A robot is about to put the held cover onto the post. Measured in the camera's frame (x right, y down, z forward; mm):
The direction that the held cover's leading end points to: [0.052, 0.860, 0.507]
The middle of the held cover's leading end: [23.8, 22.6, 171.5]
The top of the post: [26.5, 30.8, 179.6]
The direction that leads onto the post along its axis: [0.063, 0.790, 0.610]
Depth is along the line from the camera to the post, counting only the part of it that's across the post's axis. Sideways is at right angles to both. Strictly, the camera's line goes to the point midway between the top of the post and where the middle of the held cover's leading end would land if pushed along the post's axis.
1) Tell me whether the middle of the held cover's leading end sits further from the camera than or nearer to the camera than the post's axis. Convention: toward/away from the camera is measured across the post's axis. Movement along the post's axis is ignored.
Nearer
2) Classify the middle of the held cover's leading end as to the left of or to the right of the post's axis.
Left
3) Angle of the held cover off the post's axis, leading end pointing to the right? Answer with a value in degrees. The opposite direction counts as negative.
0
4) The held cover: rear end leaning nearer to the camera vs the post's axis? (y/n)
No
